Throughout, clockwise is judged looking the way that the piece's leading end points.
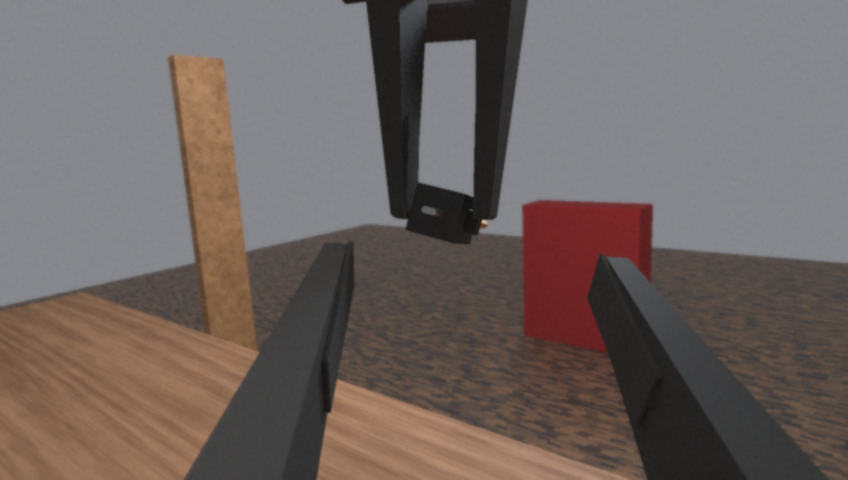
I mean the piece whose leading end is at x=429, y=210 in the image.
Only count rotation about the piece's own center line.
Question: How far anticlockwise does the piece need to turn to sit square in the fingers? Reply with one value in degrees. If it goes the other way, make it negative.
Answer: -14
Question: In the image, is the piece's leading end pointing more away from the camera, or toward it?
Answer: toward
